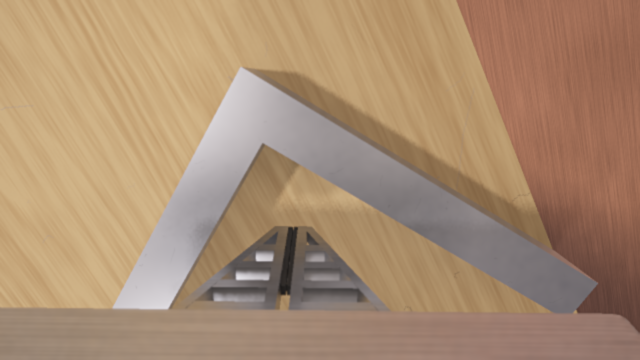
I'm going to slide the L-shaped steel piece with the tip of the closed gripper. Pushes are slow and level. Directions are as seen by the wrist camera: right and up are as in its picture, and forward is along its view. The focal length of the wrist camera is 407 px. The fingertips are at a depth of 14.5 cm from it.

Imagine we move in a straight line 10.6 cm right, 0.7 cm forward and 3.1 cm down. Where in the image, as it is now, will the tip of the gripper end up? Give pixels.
(578, 311)

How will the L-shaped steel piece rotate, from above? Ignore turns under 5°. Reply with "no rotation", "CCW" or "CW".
no rotation

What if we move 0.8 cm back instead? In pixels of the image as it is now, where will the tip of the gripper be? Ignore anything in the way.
(291, 234)

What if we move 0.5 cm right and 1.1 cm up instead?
(307, 201)
